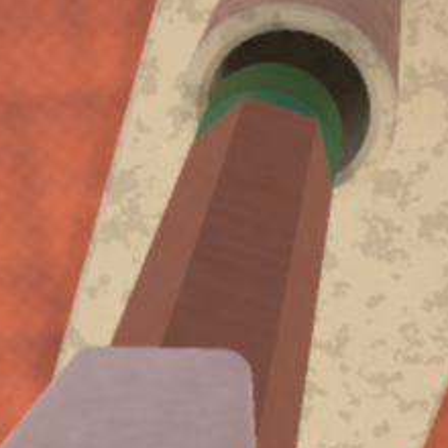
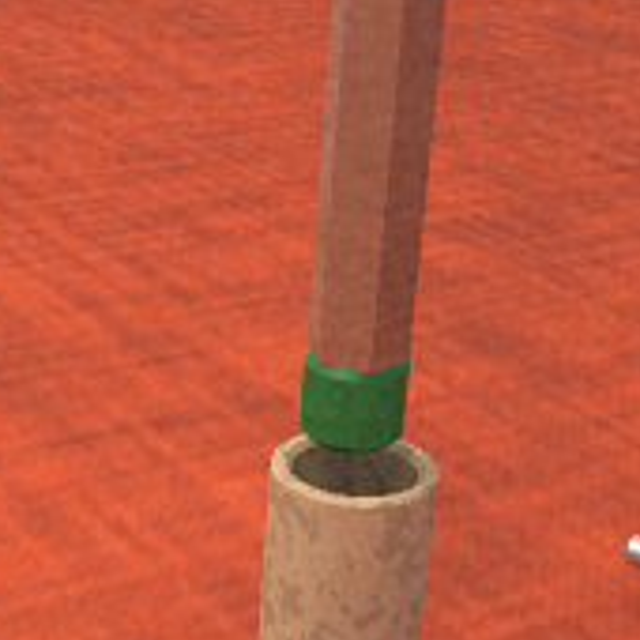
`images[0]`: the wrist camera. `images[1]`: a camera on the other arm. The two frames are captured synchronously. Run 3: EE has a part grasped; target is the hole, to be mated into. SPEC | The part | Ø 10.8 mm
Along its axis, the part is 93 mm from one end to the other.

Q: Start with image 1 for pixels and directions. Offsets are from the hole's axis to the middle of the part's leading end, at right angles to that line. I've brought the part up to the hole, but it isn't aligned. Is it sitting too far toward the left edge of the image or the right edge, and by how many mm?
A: The left edge, 0.9 mm

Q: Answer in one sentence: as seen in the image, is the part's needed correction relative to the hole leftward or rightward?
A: Its needed correction is rightward.
